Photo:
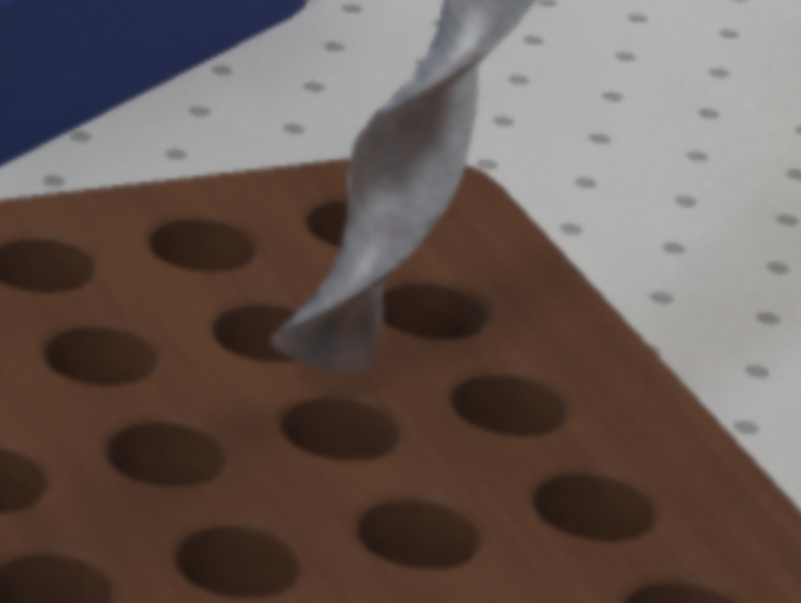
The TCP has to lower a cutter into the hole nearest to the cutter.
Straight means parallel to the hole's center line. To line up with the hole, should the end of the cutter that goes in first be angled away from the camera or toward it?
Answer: toward
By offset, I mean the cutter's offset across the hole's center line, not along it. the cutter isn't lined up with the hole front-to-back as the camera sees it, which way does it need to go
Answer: forward, toward the camera
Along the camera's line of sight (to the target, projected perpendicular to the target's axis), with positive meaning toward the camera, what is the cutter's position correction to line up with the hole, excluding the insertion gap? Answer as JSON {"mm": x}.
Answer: {"mm": 3}
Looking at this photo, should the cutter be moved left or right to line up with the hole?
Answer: It should be moved right.
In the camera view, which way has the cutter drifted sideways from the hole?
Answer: To the left
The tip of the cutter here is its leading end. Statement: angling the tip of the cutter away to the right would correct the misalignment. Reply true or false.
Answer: true
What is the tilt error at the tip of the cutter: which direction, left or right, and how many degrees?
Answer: Left, 14°
